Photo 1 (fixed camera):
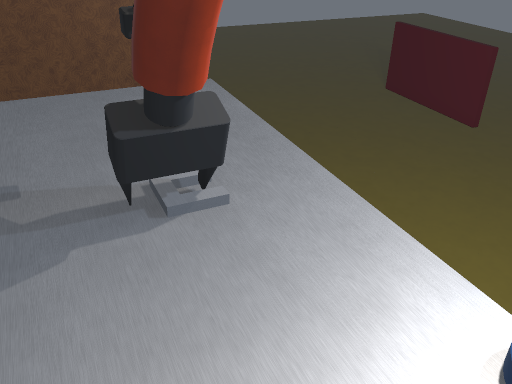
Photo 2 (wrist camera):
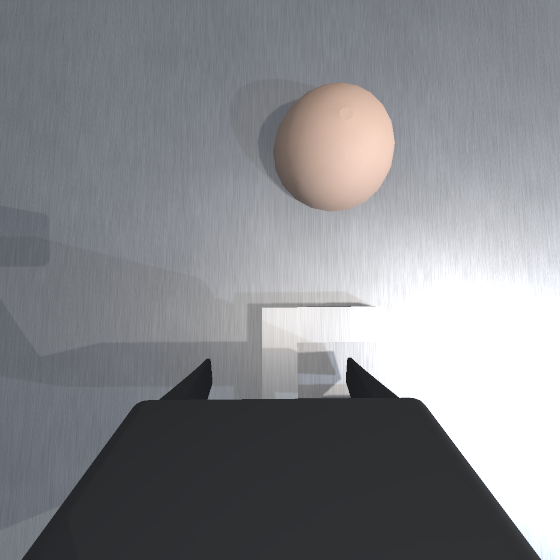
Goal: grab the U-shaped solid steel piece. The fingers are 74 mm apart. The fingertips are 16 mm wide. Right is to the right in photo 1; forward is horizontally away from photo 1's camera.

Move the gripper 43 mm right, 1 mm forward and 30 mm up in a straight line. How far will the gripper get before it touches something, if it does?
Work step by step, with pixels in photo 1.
Path of the gripper's tip: (166, 192) to (207, 166)
Height above the table: 7 mm to 37 mm
Nothing is in the way.
Answer: All the way
